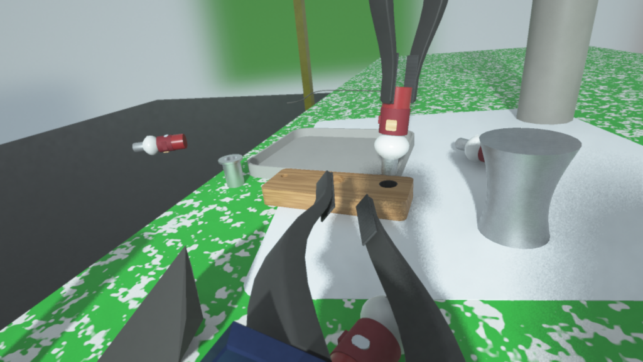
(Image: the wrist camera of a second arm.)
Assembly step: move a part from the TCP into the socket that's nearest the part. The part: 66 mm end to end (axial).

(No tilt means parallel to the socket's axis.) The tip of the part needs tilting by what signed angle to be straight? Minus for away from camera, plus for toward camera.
-7.7°
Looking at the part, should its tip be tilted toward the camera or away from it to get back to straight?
away
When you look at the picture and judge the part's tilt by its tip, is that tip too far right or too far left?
The tip is too far left.
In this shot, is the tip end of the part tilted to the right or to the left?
It's tilted to the left.
